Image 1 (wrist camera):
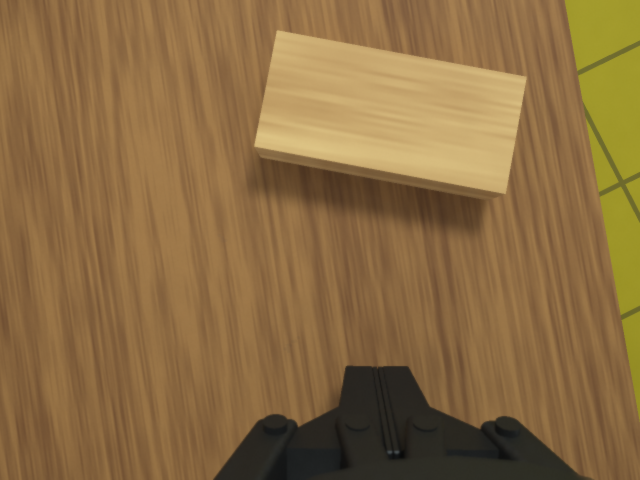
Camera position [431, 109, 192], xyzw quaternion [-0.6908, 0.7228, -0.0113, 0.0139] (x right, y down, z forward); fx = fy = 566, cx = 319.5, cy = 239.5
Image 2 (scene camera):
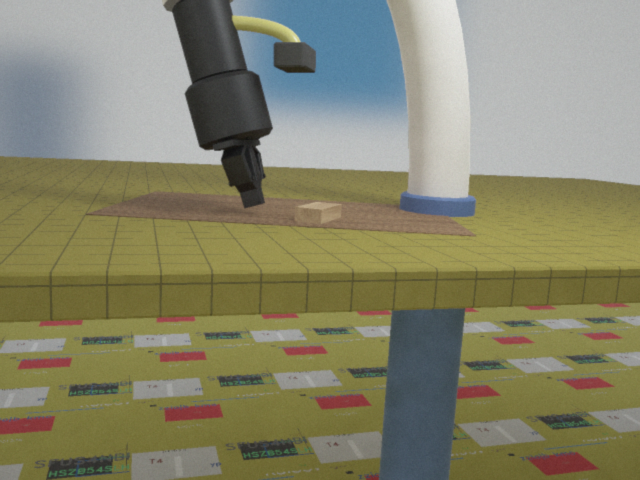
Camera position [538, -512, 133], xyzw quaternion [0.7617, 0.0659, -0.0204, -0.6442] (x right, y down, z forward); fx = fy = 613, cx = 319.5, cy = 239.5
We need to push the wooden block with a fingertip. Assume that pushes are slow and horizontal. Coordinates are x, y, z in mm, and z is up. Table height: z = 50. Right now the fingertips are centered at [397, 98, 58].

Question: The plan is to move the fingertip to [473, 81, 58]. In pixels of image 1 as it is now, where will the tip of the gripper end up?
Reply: [435, 77]

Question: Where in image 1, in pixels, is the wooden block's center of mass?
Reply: [387, 119]

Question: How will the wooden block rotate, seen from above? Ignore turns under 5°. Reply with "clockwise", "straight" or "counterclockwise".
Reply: counterclockwise

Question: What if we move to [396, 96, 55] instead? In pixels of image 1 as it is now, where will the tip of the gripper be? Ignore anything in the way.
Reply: [384, 399]

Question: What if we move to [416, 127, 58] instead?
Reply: [251, 326]

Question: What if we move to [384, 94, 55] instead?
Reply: [393, 452]
